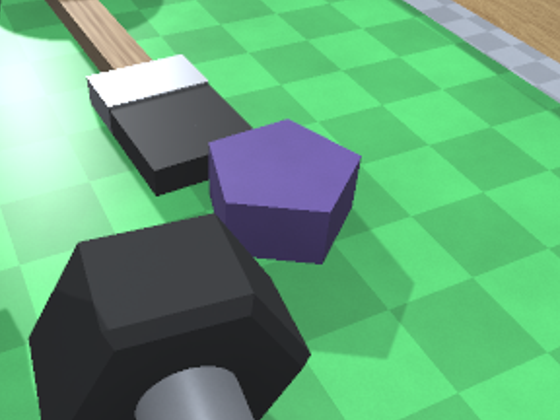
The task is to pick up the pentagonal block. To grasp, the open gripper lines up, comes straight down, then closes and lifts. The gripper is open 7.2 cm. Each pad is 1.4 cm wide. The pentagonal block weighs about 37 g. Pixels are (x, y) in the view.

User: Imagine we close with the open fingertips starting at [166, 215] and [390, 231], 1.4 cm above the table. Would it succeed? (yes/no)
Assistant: yes
